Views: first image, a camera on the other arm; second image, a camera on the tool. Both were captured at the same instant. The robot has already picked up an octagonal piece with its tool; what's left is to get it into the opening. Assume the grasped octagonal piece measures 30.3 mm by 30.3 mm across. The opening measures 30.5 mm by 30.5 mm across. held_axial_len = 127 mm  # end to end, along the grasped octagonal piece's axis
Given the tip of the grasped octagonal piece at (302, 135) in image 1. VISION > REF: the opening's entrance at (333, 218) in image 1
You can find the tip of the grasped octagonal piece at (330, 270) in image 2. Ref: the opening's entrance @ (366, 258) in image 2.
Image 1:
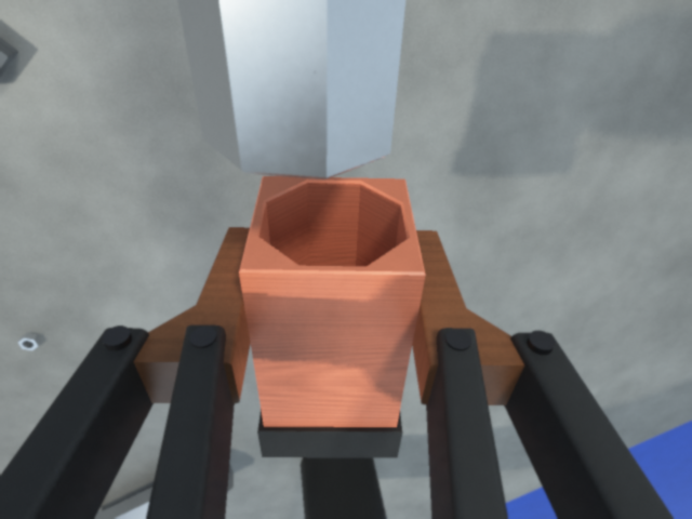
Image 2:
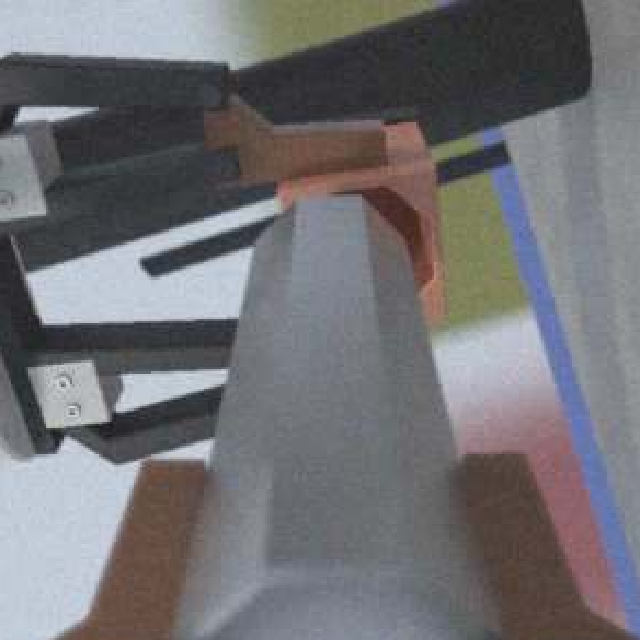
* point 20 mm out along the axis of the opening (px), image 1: (334, 130)
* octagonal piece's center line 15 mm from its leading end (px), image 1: (299, 41)
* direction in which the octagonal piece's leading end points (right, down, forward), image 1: [-0.03, 0.76, 0.65]
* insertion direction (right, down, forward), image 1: [-0.03, 0.76, 0.65]
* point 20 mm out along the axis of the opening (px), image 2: (369, 287)
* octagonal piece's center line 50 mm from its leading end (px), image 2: (332, 369)
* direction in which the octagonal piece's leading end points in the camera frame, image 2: [-0.02, -0.55, 0.83]
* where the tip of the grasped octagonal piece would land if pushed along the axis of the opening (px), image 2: (330, 238)
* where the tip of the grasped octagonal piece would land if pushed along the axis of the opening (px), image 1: (306, 239)
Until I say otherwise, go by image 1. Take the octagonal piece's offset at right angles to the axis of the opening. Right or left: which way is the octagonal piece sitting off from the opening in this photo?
left
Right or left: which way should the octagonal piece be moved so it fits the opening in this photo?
right
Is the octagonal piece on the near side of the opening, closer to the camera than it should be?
Yes
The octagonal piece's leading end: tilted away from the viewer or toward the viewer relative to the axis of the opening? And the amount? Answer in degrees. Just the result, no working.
0°
